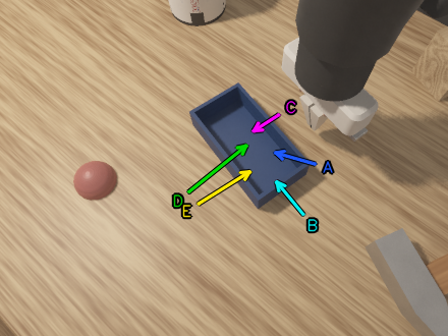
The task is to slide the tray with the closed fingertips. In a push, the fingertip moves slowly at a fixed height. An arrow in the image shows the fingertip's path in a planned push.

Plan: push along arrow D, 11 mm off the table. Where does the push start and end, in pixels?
From [188, 191] to [246, 145]

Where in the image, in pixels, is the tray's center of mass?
[247, 145]

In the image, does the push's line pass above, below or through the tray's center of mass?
Through it

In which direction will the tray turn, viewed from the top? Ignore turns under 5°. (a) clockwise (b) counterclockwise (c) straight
c
